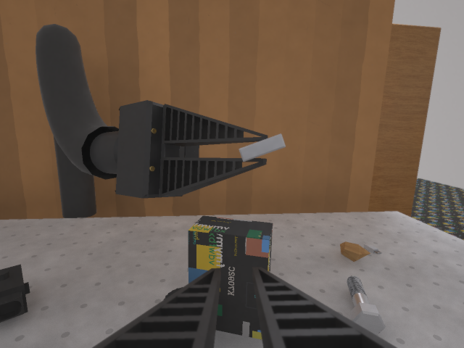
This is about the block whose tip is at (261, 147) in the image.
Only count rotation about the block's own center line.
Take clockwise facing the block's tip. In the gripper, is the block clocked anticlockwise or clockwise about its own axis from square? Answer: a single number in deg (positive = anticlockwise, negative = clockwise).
+22

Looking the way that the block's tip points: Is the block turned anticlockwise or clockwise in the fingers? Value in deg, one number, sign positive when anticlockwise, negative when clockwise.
-22

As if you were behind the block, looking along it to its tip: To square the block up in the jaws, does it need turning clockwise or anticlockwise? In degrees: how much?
Anticlockwise, 22°

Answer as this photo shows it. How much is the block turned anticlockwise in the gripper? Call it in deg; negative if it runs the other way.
+22
